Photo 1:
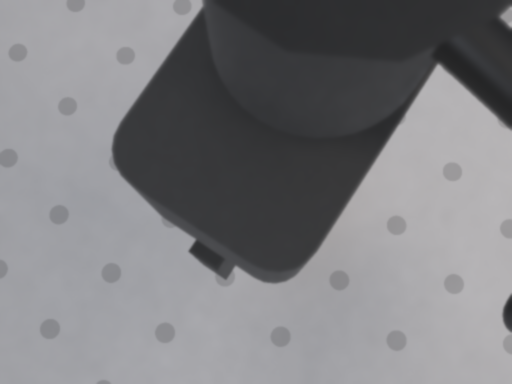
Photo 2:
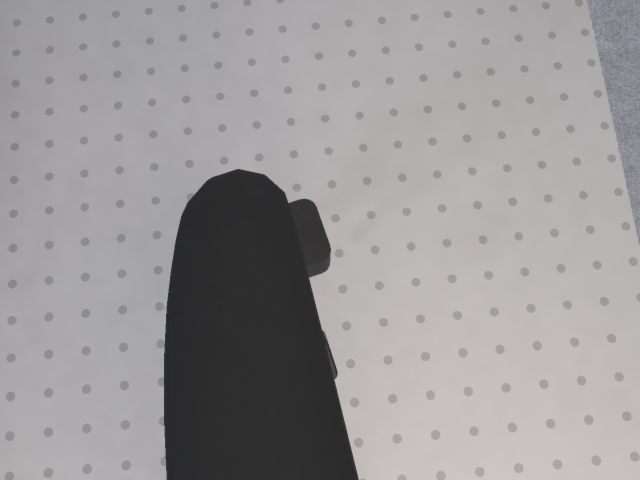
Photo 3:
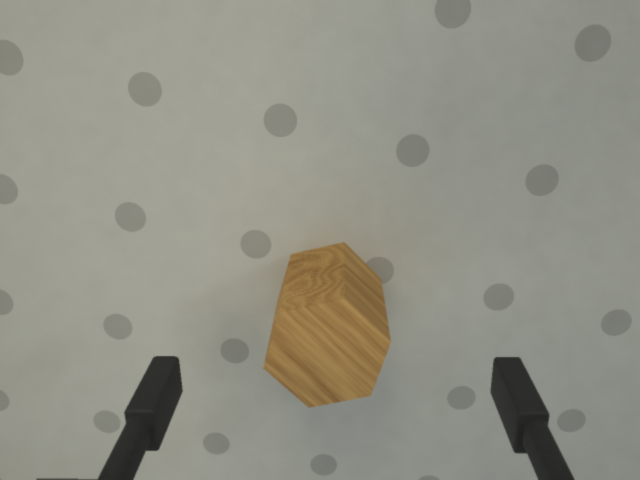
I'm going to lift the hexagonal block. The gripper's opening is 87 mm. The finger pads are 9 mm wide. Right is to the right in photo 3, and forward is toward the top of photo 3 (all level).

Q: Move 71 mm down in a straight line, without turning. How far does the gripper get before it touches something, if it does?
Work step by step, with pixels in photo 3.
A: Path of the gripper's tip: (335, 374) to (336, 271)
Height above the table: 53 mm to -18 mm
After 55 mm, a finger hits the table at (458, 277).
Answer: About 55 mm
